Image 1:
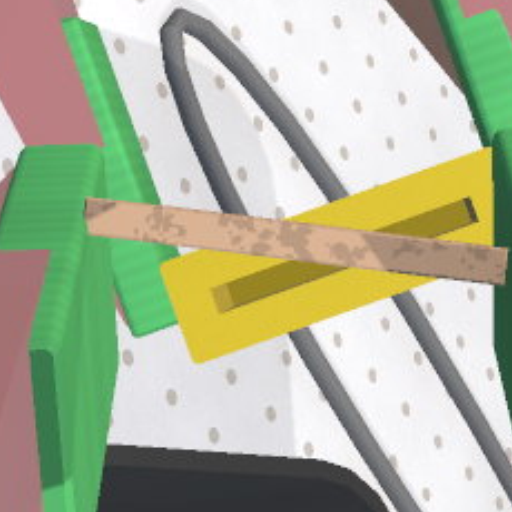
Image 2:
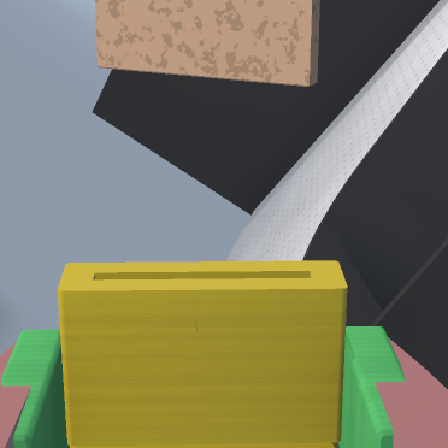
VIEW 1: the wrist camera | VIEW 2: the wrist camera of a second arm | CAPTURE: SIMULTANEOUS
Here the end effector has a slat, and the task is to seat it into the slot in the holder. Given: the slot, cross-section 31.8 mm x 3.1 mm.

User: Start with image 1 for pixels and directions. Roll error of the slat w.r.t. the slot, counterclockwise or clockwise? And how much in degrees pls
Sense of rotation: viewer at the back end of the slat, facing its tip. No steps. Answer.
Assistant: 27° clockwise
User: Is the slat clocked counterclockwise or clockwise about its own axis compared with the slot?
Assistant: Clockwise
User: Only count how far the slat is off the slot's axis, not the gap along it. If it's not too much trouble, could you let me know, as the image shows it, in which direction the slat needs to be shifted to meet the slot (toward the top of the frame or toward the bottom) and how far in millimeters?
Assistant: Toward the bottom of the frame, 2.1 mm
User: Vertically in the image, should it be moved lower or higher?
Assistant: Lower
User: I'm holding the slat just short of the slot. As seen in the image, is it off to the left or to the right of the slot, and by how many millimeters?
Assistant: To the left, 1.2 mm
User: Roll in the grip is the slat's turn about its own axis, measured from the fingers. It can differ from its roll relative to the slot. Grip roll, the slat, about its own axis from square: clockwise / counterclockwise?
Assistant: Clockwise
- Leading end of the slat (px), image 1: (325, 239)
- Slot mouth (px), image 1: (344, 255)
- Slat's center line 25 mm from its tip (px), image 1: (314, 239)
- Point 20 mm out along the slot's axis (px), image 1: (339, 258)
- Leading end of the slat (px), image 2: (204, 75)
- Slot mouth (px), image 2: (202, 275)
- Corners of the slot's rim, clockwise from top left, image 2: (94, 272), (310, 270), (312, 277), (92, 279)
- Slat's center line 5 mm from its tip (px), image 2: (203, 37)
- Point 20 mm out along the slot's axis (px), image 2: (201, 139)
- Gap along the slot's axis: 29.1 mm
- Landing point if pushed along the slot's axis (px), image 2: (206, 280)
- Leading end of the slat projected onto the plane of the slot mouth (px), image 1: (333, 236)
